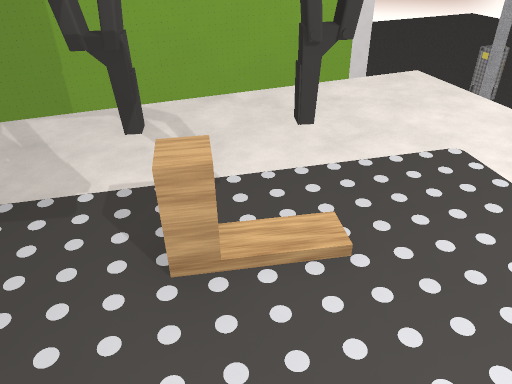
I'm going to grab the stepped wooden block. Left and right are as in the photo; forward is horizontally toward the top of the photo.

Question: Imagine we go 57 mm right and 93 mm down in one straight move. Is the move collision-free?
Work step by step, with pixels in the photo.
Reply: Path of the gripper's tip: [220, 125] to [318, 258]
Height above the table: 87 mm to -7 mm
After 16 mm, a finger hits the stepped wooden block at [162, 157].
Answer: No
